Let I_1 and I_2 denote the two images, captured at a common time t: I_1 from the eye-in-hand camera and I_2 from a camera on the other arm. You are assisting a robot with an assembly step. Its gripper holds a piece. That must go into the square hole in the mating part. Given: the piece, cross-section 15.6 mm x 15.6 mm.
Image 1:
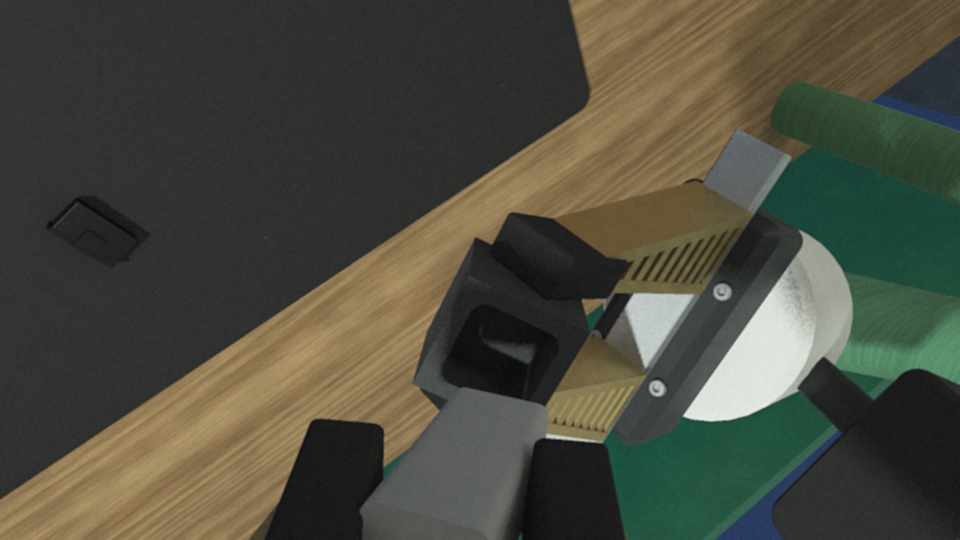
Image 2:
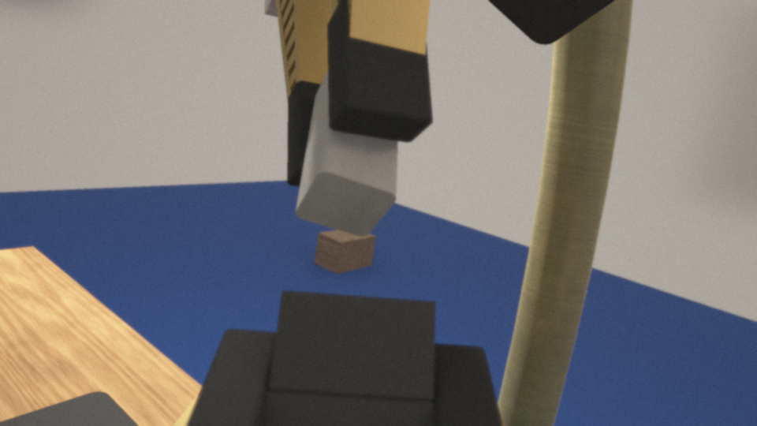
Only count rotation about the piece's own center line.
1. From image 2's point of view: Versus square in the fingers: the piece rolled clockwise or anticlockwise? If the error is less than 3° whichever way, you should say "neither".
neither
